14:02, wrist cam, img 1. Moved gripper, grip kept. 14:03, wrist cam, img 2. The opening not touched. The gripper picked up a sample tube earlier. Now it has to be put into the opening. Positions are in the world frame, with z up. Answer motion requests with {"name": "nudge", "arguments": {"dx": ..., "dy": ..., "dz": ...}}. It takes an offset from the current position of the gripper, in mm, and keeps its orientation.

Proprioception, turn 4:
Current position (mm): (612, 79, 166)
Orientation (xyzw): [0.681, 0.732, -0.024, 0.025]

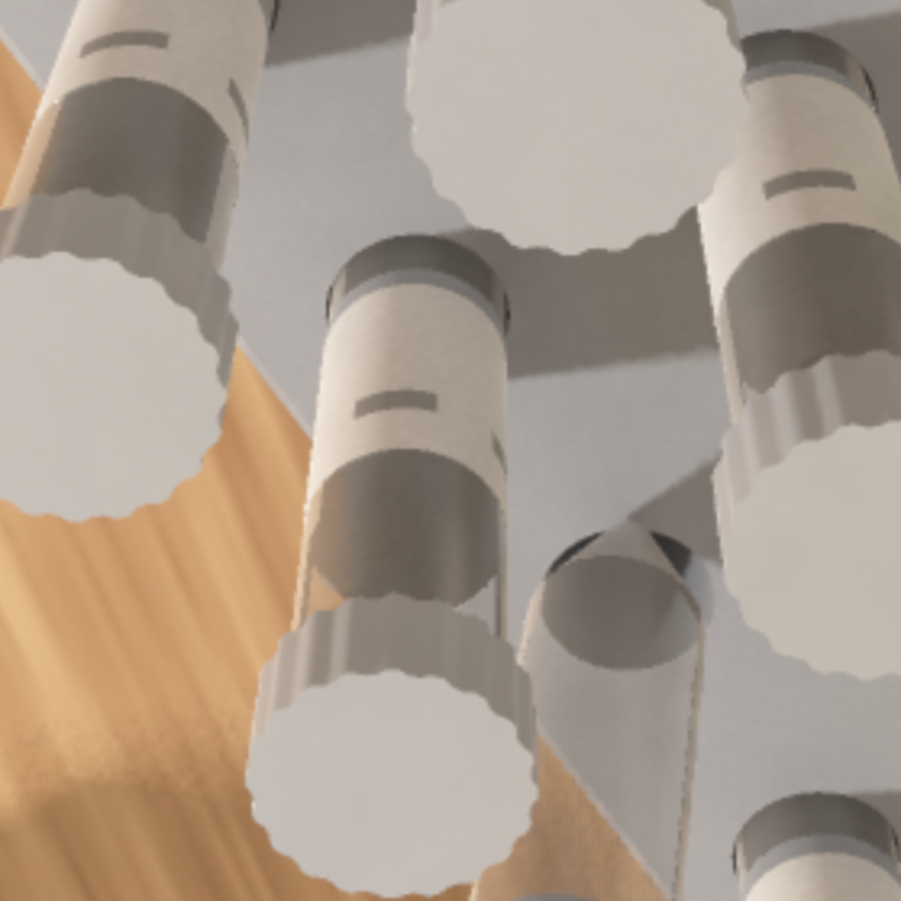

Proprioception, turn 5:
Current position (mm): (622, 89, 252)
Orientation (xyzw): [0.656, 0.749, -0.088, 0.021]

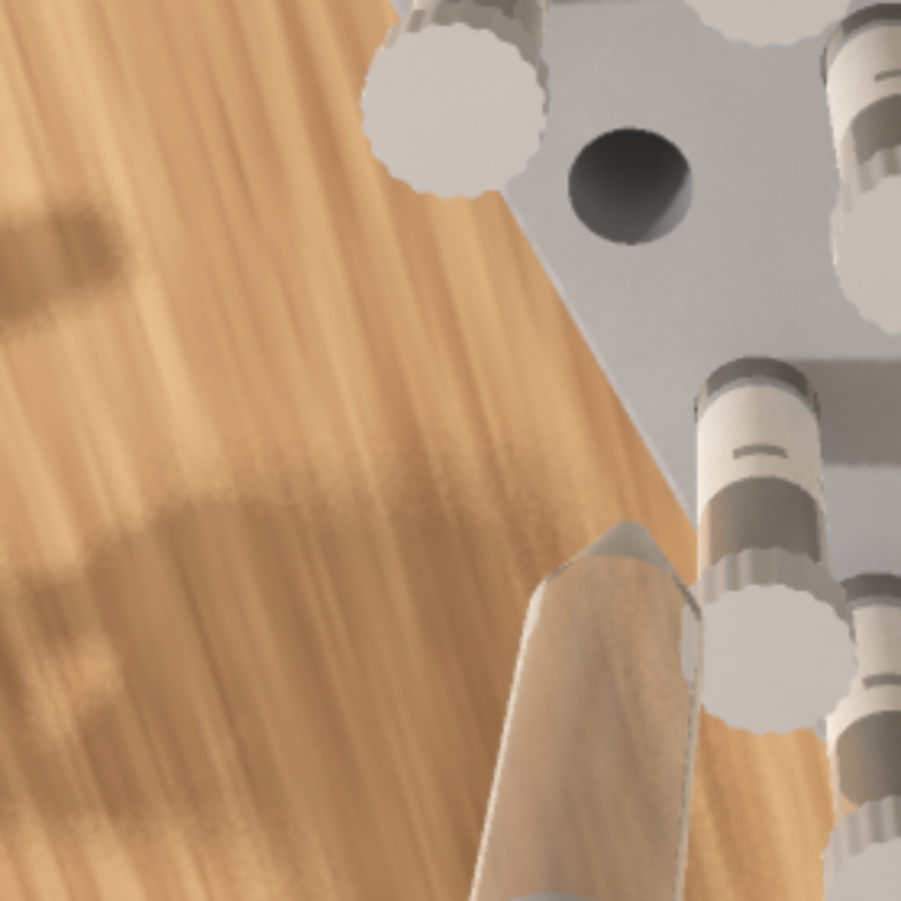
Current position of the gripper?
(622, 89, 252)
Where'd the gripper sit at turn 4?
(612, 79, 166)
